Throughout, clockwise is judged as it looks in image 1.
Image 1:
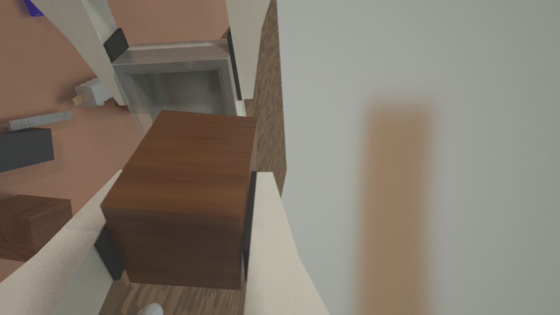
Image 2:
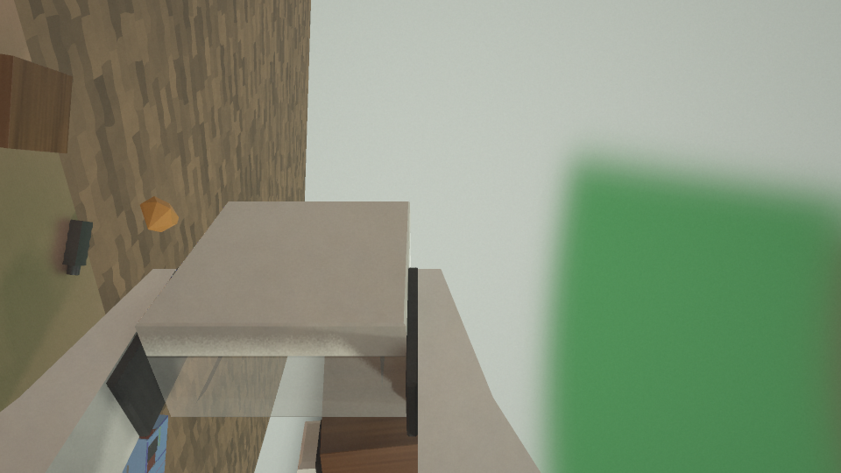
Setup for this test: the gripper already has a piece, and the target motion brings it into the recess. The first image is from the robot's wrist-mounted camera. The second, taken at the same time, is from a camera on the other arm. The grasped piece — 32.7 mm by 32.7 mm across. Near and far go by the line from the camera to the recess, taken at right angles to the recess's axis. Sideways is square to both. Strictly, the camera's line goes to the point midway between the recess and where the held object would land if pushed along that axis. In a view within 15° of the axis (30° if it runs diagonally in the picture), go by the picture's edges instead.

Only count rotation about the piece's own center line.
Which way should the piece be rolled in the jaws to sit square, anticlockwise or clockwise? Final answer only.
anticlockwise
